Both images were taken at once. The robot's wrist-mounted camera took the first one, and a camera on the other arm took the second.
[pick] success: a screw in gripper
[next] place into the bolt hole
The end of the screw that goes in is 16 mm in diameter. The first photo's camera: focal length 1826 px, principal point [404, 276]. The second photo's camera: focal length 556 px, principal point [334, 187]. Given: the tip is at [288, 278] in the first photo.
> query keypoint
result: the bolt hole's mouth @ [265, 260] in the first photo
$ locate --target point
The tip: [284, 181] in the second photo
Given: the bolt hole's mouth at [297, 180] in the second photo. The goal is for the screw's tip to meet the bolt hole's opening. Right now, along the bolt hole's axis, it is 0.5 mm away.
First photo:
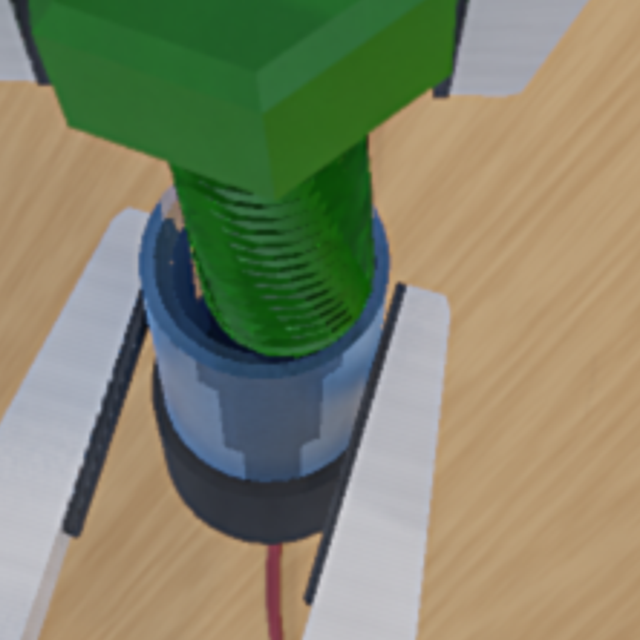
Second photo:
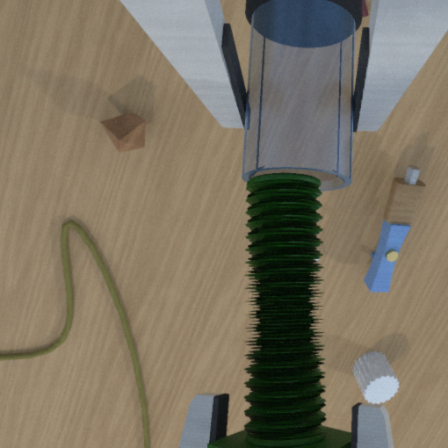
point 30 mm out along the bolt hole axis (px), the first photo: [260, 115]
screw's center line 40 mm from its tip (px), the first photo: [257, 73]
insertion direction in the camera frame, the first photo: [-0.06, 0.36, 0.93]
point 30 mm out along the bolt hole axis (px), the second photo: [290, 327]
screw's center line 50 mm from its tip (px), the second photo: [285, 440]
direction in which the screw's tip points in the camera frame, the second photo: [-0.03, -0.98, 0.22]
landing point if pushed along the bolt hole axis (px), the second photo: [284, 178]
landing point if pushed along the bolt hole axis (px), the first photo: [288, 280]
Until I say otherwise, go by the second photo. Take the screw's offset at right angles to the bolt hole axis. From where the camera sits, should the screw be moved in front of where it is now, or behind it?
behind
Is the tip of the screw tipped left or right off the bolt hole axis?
left
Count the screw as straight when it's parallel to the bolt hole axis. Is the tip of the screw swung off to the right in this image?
No.
